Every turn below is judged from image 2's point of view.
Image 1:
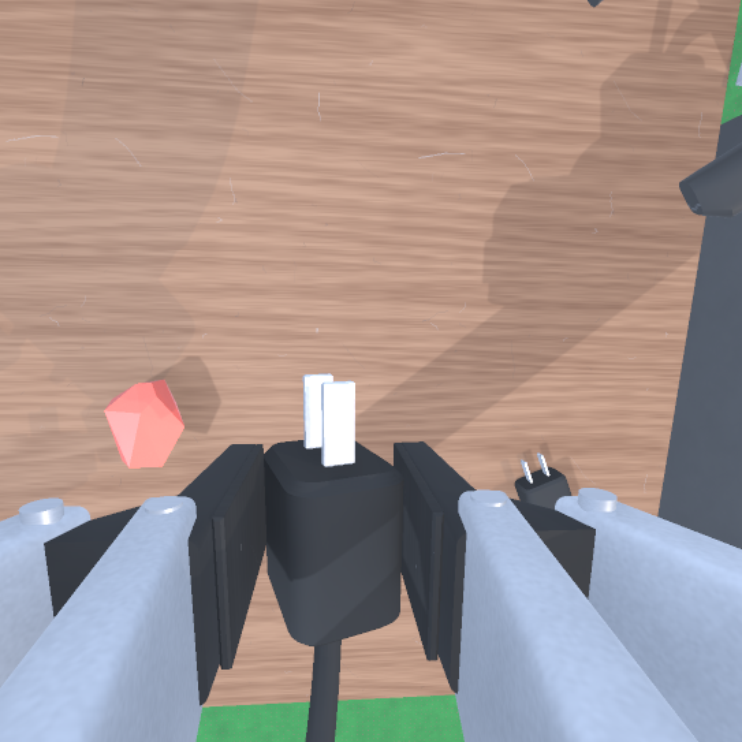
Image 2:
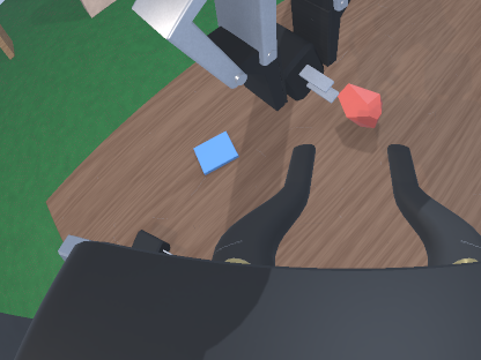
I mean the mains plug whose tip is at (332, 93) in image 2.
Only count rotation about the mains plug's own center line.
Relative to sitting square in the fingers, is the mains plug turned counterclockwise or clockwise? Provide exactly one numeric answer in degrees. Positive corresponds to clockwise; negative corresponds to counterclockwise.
-19
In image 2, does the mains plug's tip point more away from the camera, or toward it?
Toward
